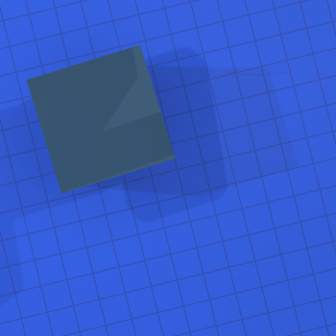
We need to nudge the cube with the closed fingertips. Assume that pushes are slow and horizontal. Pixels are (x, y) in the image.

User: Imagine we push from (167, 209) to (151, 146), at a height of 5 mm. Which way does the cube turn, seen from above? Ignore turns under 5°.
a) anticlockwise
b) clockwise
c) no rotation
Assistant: a
